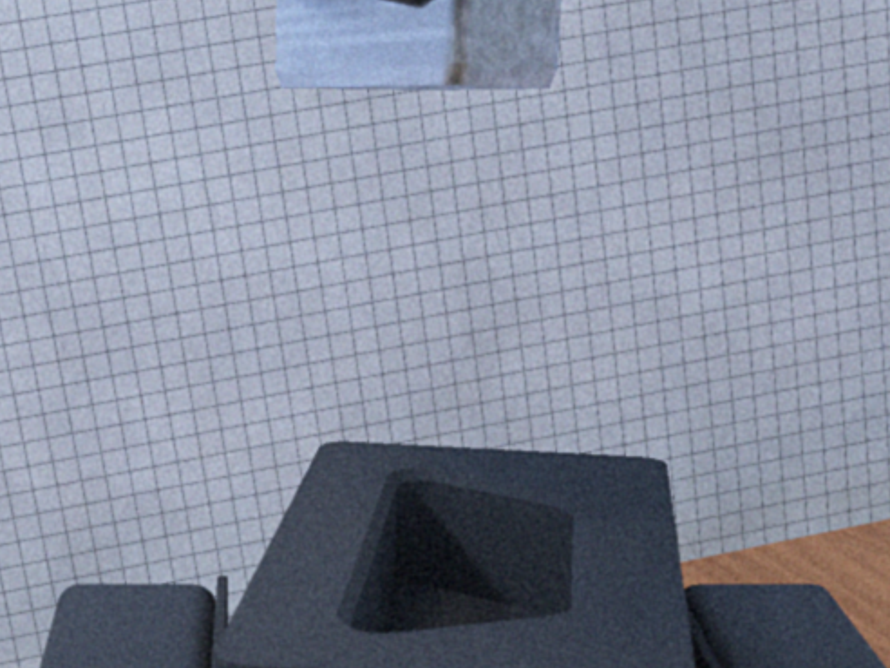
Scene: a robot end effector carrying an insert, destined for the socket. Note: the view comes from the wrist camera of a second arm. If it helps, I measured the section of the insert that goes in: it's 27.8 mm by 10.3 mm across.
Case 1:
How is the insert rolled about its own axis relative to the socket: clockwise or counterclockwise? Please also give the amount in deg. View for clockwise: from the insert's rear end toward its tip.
31° counterclockwise
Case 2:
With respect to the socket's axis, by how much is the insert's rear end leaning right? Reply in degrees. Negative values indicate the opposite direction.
0
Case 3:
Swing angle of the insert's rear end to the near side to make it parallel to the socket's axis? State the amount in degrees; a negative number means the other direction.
+6
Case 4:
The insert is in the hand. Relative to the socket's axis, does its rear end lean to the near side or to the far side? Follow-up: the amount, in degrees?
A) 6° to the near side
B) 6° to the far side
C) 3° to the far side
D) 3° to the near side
B
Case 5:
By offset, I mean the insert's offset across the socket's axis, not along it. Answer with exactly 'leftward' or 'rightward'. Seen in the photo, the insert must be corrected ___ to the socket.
rightward
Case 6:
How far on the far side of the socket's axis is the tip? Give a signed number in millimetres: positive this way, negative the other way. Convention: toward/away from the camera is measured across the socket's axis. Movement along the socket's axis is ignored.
+19.2
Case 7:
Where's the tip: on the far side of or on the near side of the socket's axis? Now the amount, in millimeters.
19.2 mm to the far side
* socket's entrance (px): [474, 543]
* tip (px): [421, 88]
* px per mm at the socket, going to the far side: 5.4
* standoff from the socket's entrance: 25.0 mm
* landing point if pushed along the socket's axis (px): [409, 452]
